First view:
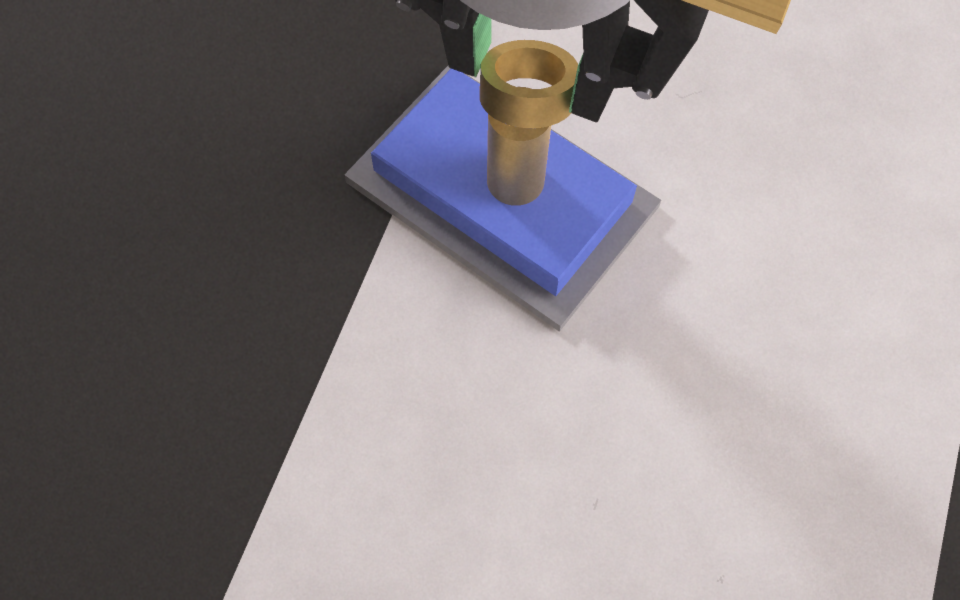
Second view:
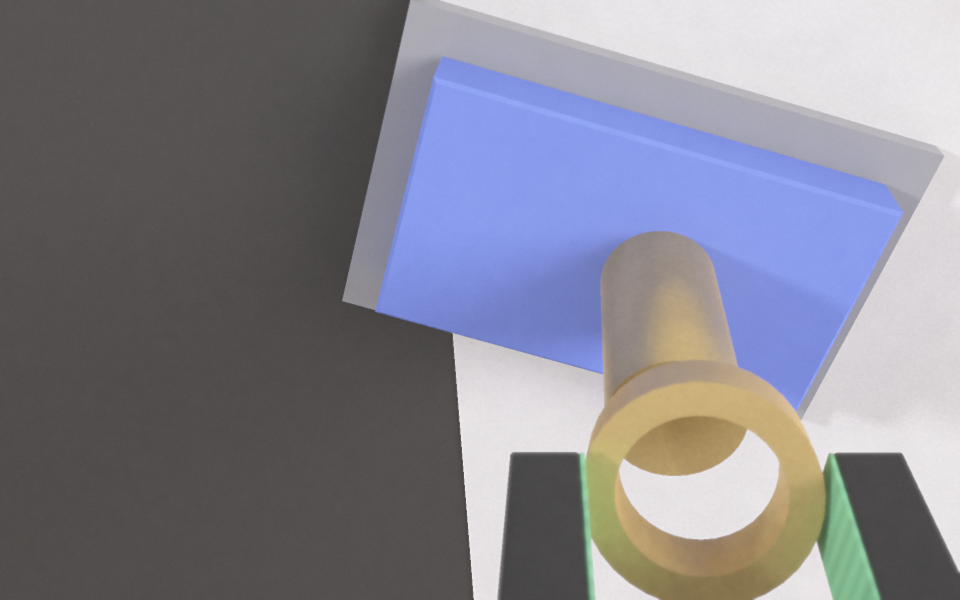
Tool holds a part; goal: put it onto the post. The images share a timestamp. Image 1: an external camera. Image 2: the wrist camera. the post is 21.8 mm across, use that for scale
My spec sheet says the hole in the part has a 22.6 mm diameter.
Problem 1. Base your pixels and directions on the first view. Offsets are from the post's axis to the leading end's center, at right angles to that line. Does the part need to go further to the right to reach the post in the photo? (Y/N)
N

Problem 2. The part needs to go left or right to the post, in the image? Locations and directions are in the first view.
Left

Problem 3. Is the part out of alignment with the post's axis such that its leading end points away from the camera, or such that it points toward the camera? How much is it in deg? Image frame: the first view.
19° toward

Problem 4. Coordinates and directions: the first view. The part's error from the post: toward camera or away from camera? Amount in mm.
Toward camera, 1 mm.

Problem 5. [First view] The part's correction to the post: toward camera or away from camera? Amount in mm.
Away from camera, 1 mm.
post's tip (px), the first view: (520, 113)
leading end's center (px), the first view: (527, 98)
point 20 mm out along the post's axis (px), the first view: (522, 78)
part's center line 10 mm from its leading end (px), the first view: (529, 73)
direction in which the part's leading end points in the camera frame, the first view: [-0.04, 0.68, 0.74]
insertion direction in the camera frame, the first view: [0.00, 0.40, 0.92]
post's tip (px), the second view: (676, 420)
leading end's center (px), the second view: (697, 465)
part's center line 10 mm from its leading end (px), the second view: (700, 491)
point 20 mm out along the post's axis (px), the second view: (688, 508)
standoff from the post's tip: 10 mm
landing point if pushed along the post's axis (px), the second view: (690, 422)
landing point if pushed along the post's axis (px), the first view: (526, 116)

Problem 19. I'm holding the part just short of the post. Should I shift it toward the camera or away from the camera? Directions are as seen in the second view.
I should shift it toward the camera.

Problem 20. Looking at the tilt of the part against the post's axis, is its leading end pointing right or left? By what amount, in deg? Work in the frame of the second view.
1° right

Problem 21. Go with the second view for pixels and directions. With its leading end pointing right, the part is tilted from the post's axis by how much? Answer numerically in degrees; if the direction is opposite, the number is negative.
1
